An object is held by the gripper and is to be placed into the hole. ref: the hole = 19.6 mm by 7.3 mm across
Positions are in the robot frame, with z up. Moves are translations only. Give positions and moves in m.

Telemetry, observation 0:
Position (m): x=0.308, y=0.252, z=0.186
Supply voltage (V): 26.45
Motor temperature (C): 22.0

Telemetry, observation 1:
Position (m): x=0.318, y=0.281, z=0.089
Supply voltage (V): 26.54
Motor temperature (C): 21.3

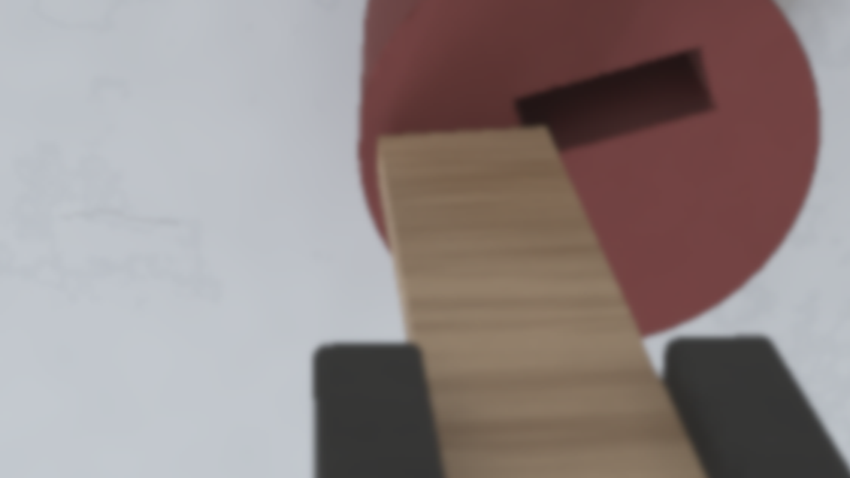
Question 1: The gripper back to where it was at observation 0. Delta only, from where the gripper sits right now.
x=-0.010, y=-0.029, z=0.097
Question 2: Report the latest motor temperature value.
21.3 C
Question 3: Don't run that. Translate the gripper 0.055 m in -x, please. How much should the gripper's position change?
x=-0.055, y=0.000, z=0.000
